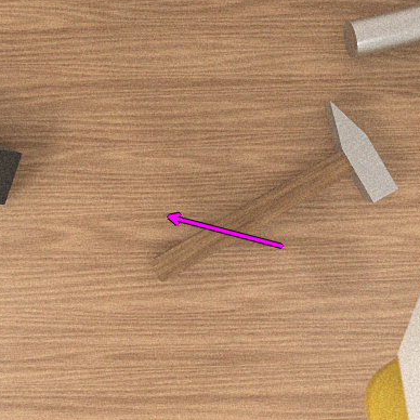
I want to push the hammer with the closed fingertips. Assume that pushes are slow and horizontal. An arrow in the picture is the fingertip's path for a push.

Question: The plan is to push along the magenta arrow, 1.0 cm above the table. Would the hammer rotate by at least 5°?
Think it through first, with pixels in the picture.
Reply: The push goes from (281, 246) to (169, 216).
In the picture, it goes mostly left.
The center of mass is at (346, 165).
The push's line passes below the center of mass.
Pushing left, below the center of mass, turns it clockwise.
Answer: Yes
